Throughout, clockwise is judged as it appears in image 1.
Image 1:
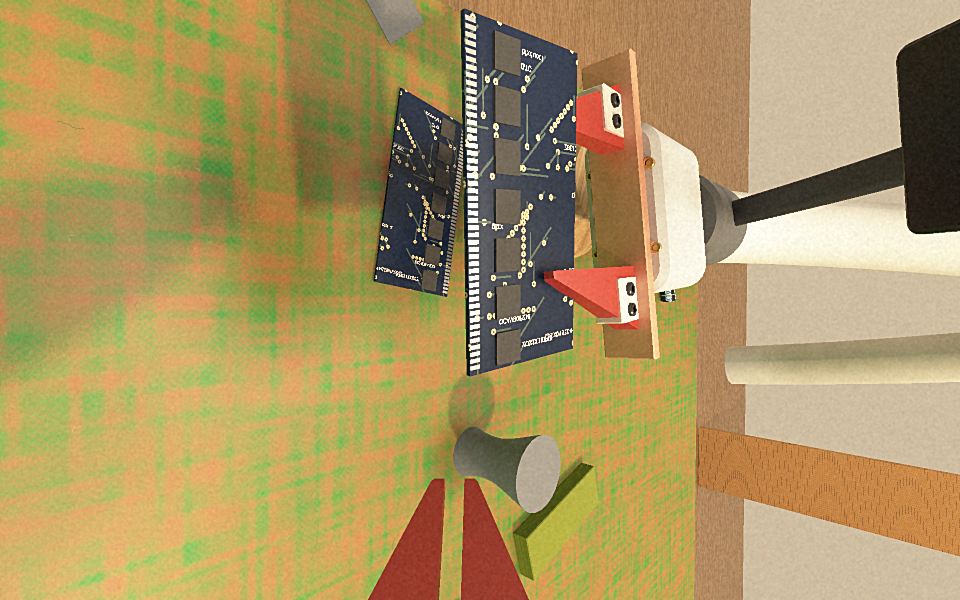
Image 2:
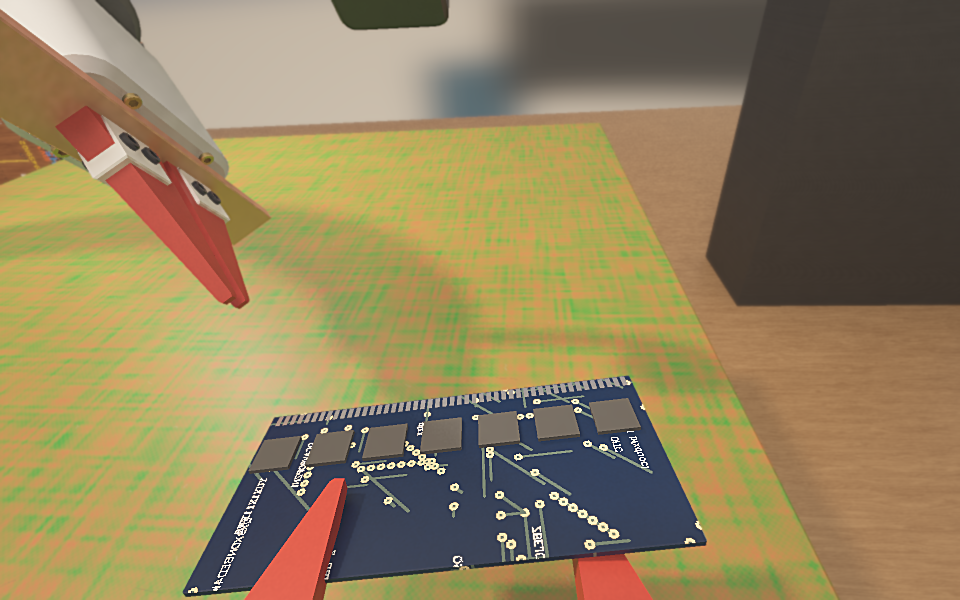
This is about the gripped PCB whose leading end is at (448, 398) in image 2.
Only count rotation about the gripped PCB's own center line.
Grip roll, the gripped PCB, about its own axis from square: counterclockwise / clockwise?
Clockwise

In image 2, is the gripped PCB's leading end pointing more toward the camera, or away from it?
Away
